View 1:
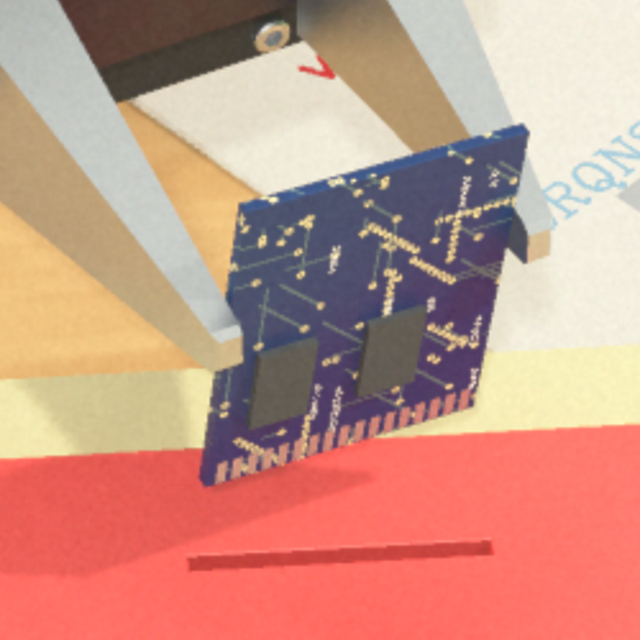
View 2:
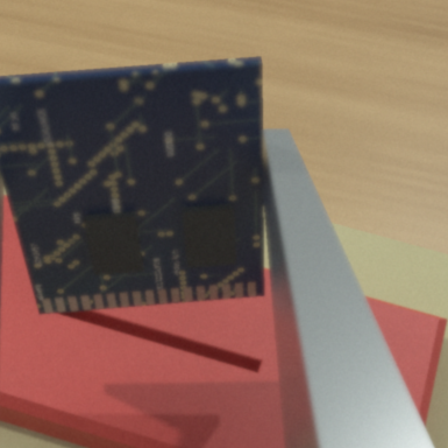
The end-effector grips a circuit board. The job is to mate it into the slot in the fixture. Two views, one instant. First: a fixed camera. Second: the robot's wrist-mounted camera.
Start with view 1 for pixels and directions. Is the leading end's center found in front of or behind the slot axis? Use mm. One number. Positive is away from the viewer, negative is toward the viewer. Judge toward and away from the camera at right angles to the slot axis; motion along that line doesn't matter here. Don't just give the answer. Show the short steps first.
View 1: leading end at (337, 443), slot at (339, 554)
View 2: leading end at (152, 301), slot at (158, 336)
Let g be the gap along the axis, d the offset away from view 1's camera, and s the offset to the right in view 1
s ≈ -0.4 mm
In view 1 it looks 13.1 mm out along the axis: 0.66 g + 0.76 d = 13.1
In view 2 it looks 5.5 mm out along the axis: 0.52 g - 0.78 d + 0.36 s = 5.5
Solving: g = 15.9 mm, d = 3.4 mm
Answer: 3.4

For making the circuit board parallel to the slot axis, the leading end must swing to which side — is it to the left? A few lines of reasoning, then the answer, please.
Leading end at (337, 443)
30 mm back along its center line: (366, 273)
If it were straight, that would be at (339, 266)
The difference has a component of 27.9 px to the right
At about 8.83 px/mm, that's 27.9 / 8.83 = 3.2 mm
Its back end leans asin(3.2 / 30) = 6° that way, so its leading end points to the left
Answer: no

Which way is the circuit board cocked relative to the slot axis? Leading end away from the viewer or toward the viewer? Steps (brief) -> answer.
If it were straight, the circuit board would be seen about 42° from end-on
It's seen about 41° from end-on
Its back end leans 42 - 41 = 1° toward the viewer, so its leading end points away from the viewer
Answer: away

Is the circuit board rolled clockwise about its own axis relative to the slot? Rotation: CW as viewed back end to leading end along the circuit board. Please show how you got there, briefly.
Across its leading end, its midline runs from (201, 484) to (470, 403)
Matched to the slot, that would run from (187, 441) to (486, 445)
So it's rolled about 21° anticlockwise
Answer: no
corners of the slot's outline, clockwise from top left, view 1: (187, 555), (490, 539), (492, 553), (188, 570)
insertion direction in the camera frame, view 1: [0.07, 0.73, 0.68]
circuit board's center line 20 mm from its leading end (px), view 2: (140, 218)
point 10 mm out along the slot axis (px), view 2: (158, 305)
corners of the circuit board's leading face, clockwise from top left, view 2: (39, 306), (263, 288), (264, 296), (39, 315)
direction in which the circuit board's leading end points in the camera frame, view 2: [0.03, 0.66, 0.75]
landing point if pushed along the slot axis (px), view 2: (152, 353)
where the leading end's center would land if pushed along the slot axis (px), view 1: (336, 533)
